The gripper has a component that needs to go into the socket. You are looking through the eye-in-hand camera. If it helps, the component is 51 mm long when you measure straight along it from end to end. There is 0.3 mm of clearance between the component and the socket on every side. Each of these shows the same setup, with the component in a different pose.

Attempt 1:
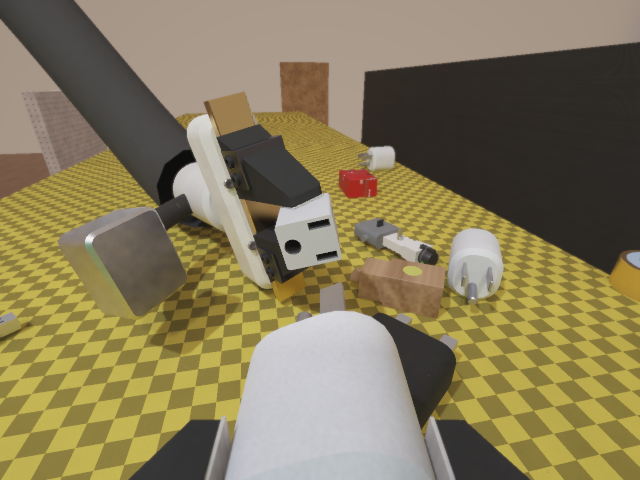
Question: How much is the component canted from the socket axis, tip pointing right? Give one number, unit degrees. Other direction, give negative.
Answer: 0.4
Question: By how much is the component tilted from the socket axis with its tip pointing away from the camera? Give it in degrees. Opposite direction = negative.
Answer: -0.1
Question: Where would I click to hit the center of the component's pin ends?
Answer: (323,310)
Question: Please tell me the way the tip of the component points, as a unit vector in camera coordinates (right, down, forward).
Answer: [-0.01, -0.45, 0.90]

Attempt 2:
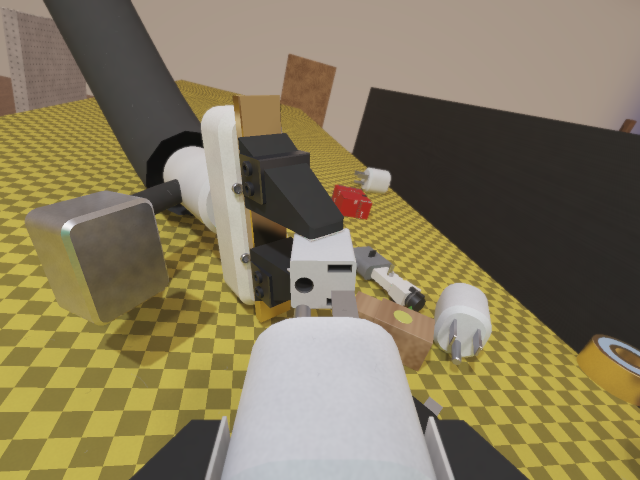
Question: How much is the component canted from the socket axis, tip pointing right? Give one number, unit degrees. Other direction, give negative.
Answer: 0.0
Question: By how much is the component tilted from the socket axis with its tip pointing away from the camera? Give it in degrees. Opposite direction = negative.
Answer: 0.0
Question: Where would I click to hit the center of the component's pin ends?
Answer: (323,310)
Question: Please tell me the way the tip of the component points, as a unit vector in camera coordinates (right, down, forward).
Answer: [-0.01, -0.45, 0.90]

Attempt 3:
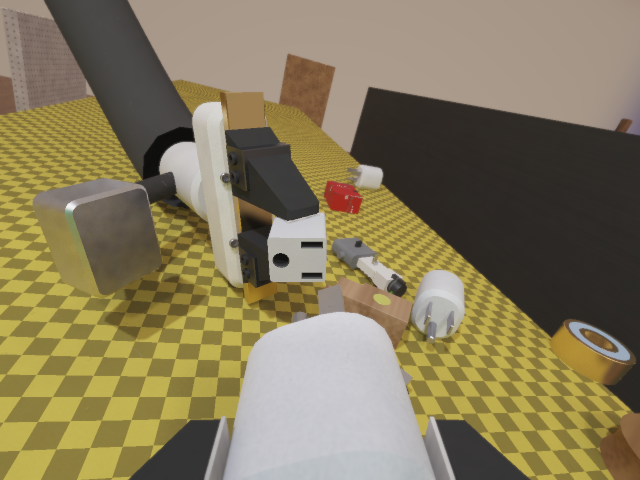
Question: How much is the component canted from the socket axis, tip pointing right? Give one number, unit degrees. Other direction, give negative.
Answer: -1.4
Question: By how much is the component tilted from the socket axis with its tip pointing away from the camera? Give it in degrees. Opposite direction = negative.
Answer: 0.7
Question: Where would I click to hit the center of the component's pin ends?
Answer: (319,311)
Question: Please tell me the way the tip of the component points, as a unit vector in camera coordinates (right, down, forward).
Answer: [-0.03, -0.44, 0.90]

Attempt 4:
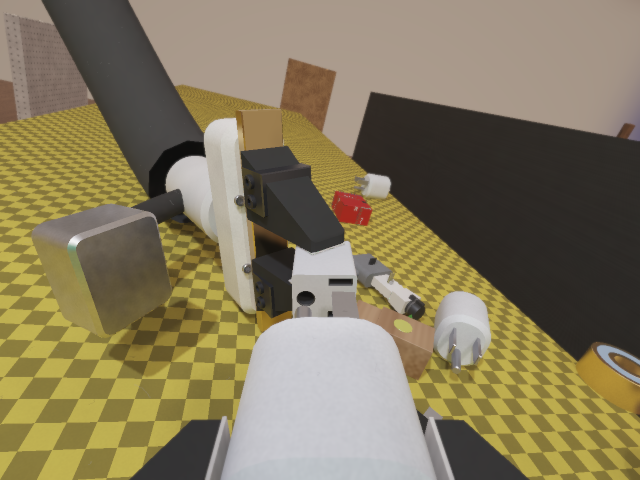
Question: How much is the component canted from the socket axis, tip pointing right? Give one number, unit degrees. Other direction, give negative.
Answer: 0.3
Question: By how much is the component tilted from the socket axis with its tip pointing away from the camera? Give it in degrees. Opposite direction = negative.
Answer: 0.2
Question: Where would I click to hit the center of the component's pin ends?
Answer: (324,311)
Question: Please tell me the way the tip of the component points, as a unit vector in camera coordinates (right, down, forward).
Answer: [0.00, -0.43, 0.90]

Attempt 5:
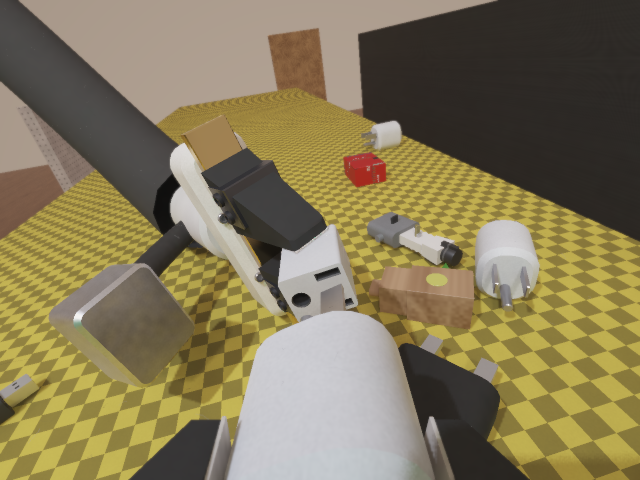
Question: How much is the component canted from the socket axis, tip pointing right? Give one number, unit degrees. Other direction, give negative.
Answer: 2.4
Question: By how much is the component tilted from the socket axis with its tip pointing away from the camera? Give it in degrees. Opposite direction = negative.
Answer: 5.8
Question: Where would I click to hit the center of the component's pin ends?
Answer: (326,312)
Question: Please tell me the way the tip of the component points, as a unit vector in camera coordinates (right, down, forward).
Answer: [0.01, -0.42, 0.91]

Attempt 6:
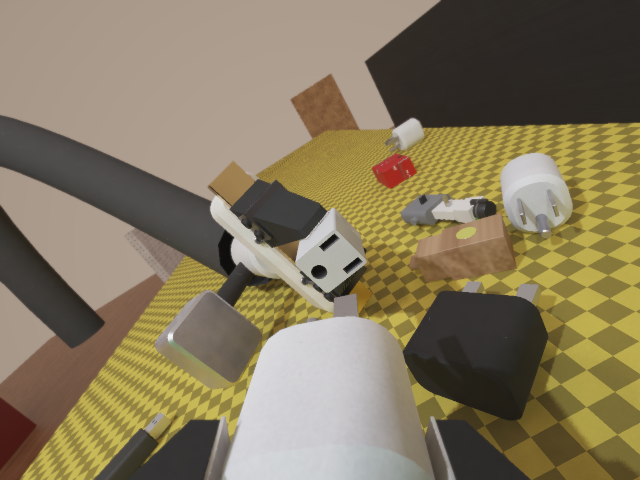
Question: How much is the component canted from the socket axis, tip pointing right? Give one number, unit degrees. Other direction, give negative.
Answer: 1.9
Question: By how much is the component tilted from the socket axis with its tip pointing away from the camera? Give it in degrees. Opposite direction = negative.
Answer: 2.5
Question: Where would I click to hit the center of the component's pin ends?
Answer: (333,319)
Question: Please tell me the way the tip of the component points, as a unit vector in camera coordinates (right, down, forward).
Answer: [0.06, -0.37, 0.93]

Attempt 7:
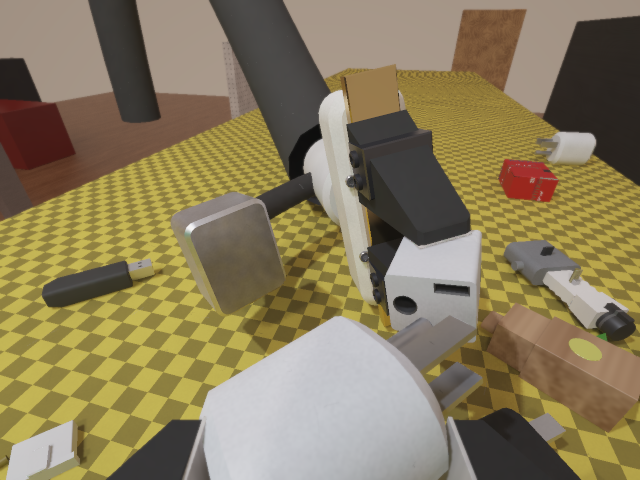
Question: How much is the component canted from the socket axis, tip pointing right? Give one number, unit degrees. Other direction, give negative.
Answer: 32.8
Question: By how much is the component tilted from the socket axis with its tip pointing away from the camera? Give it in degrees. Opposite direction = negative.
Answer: -8.1
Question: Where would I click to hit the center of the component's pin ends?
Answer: (447,336)
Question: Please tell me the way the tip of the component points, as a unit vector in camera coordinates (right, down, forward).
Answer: [0.84, -0.40, 0.36]
